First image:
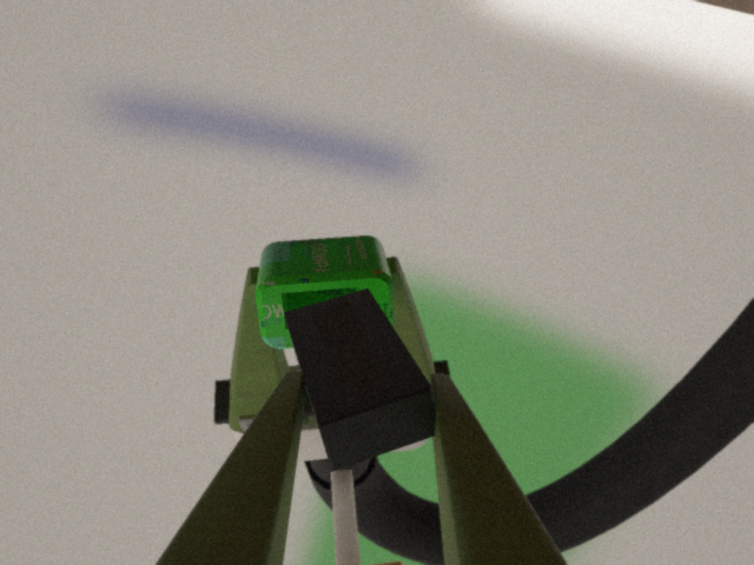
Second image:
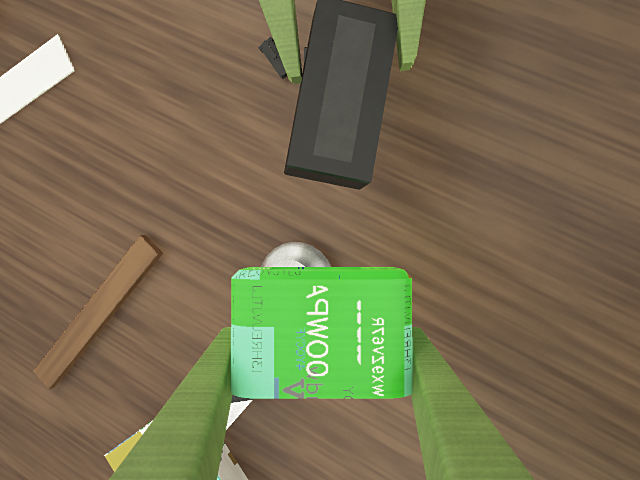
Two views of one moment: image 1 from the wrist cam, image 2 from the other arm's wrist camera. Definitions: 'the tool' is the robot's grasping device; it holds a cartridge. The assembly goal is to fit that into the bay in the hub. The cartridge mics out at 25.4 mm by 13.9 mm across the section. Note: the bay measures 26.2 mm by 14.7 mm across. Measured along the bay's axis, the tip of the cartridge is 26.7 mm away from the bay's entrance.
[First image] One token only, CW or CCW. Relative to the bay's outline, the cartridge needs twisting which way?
CW
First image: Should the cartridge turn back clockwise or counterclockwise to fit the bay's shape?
clockwise
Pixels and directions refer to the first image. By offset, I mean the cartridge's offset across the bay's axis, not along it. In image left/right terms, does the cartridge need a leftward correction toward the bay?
Yes
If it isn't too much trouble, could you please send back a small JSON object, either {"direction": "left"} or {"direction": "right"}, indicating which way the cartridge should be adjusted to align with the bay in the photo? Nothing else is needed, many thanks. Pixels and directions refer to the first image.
{"direction": "left"}
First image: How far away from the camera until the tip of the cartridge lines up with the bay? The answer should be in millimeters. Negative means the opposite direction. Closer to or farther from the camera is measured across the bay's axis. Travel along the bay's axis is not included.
12
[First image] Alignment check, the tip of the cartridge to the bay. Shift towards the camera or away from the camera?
away
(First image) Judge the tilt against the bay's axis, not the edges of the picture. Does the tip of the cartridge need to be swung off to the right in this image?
Yes.
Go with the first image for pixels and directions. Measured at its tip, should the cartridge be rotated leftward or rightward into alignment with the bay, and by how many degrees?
Rightward, 10°
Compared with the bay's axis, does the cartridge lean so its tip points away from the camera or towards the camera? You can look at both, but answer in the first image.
away
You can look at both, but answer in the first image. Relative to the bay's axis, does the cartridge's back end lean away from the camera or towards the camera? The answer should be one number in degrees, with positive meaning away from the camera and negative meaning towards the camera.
-3
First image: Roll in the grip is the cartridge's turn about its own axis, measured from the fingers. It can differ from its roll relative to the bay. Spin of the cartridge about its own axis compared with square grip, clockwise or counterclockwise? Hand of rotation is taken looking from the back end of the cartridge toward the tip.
counterclockwise
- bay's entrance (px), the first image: (321, 308)
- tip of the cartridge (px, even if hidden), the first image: (330, 319)
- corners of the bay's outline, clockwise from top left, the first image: (281, 293), (358, 287), (360, 323), (285, 329)
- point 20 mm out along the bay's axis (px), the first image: (323, 341)
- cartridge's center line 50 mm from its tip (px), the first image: (378, 423)
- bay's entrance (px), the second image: (315, 268)
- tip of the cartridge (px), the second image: (325, 179)
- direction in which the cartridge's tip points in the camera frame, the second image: [-0.18, 0.98, -0.07]
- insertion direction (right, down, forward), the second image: [0.00, 1.00, -0.02]
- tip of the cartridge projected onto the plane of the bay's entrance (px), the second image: (325, 266)
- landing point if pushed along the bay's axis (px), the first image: (327, 277)
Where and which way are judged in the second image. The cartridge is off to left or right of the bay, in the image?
Right
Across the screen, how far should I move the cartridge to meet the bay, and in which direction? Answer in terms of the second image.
3 mm to the left
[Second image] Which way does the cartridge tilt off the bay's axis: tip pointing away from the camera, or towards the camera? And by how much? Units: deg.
towards, 3°
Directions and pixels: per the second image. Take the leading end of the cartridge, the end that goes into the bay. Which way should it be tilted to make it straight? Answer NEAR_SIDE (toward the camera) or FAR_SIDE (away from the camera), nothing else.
FAR_SIDE
